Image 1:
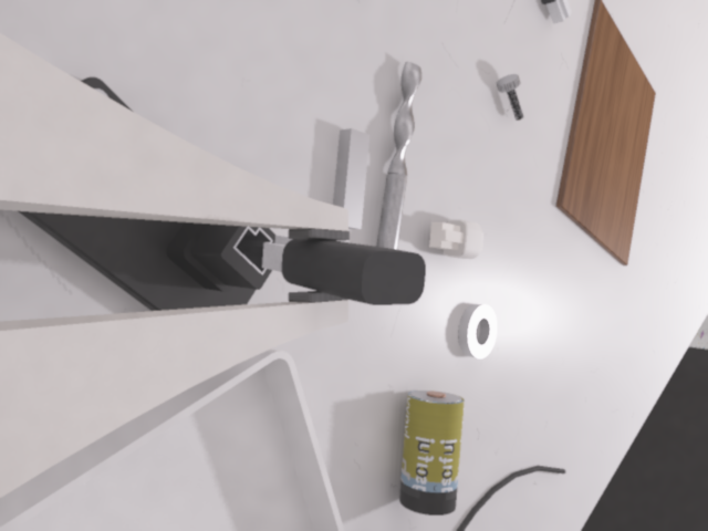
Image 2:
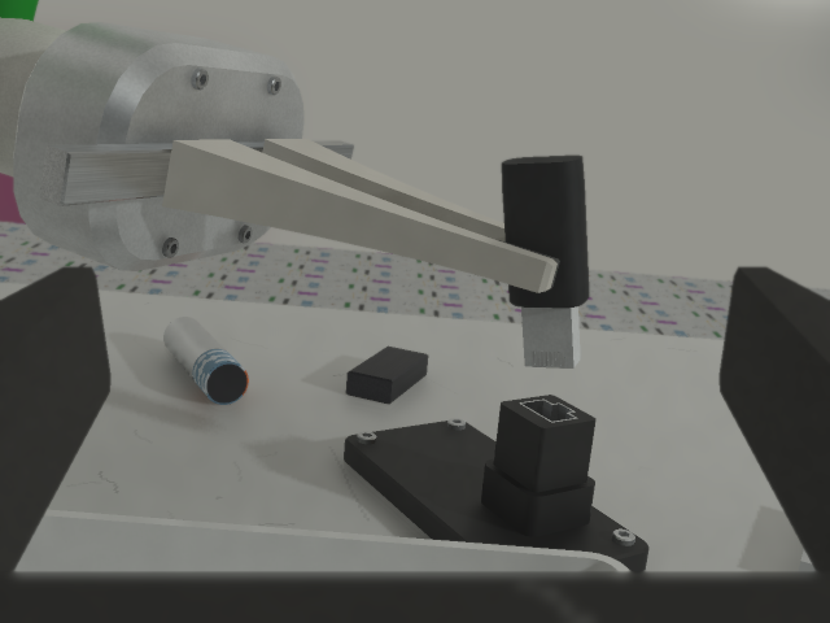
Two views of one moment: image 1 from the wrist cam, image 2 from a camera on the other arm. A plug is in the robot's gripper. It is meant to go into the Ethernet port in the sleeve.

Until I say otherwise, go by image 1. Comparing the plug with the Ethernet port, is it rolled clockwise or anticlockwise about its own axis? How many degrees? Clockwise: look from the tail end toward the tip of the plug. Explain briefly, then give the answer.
Across its tip, its midline runs from (280, 271) to (282, 239)
Matched to the Ethernet port, that would run from (272, 268) to (291, 243)
So it's rolled about 37° anticlockwise
Answer: 37° anticlockwise
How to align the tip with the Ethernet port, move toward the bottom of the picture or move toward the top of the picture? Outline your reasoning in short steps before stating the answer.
Tip at (281, 255), Ethernet port at (255, 250)
Gap along the axis ≈ 12.1 mm
Pushed straight in, it lands at (254, 253)
Its miss has a component of 3.2 px toward the bottom of the picture
Scale that way ≈ 3.5 px/mm
Offset = 3.2 / 3.5 = 0.9 mm
Answer: Up
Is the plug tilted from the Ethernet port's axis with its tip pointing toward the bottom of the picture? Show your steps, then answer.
Tip at (281, 255)
30 mm back along its center line: (346, 268)
If it were straight, that would be at (362, 260)
The difference has a component of 8.6 px toward the bottom of the picture
At about 4.28 px/mm, that's 8.6 / 4.28 = 2.0 mm
Its tail end leans asin(2.0 / 30) = 4° that way, so its tip points toward the top of the picture
Answer: No
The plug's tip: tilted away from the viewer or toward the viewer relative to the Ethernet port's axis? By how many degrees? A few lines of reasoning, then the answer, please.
If it were straight, the plug would be seen about 39° from end-on
It's seen about 30° from end-on
Its tail end leans 39 - 30 = 9° toward the viewer, so its tip points away from the viewer
Answer: 9° away
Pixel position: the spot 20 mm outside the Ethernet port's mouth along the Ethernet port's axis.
(301, 253)
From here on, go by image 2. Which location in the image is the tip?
(552, 363)
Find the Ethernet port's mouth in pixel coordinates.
(547, 410)
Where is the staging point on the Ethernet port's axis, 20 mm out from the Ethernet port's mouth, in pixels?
(558, 330)
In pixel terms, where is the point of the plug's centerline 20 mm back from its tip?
(548, 280)
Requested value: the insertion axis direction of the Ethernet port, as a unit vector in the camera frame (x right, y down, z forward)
[-0.09, 0.96, 0.27]
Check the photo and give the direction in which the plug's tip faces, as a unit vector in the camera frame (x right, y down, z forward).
[0.09, 0.96, 0.26]
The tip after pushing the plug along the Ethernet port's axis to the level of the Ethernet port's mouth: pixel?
(546, 411)
